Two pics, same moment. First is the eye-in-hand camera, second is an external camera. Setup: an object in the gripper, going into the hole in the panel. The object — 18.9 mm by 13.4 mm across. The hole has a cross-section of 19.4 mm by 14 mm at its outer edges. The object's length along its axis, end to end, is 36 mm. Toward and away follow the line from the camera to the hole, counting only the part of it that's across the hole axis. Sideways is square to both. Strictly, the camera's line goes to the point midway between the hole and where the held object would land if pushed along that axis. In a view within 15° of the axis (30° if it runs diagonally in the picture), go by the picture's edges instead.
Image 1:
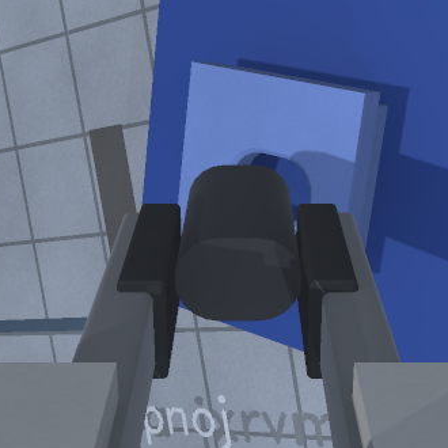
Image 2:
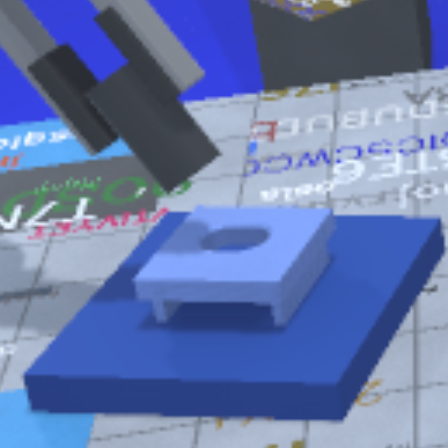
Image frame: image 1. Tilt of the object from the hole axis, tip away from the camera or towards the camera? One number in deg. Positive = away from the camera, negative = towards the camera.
30
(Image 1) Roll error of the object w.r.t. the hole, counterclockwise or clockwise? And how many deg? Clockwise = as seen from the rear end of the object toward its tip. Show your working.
Across its tip, its midline runs from (189, 199) to (289, 199)
Matched to the hole, that would run from (189, 195) to (289, 203)
So it's rolled about 5° counterclockwise
Answer: counterclockwise, 5 degrees
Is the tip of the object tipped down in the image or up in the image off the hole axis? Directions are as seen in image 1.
up
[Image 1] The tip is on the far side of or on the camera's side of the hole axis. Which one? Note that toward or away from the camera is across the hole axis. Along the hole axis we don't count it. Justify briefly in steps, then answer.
Image 1: tip at (239, 199), hole at (267, 188)
Image 2: tip at (194, 173), hole at (234, 236)
Let g be the gap along the axis, d the offset away from image 1's camera, and s the offset downward in image 1
s ≈ 0.8 mm
In image 1 it looks 5.5 mm out along the axis: 0.55 g + 0.84 d = 5.5
In image 2 it looks 19.6 mm out along the axis: 0.88 g - 0.04 d + 0.47 s = 19.6
Solving: g = 21.5 mm, d = -7.5 mm
Answer: camera's side
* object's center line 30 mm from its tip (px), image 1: (238, 264)
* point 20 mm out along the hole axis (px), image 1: (211, 201)
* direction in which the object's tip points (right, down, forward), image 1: [0.00, -0.36, 0.93]
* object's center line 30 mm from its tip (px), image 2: (126, 89)
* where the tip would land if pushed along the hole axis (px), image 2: (207, 240)
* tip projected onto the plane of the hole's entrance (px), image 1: (298, 185)
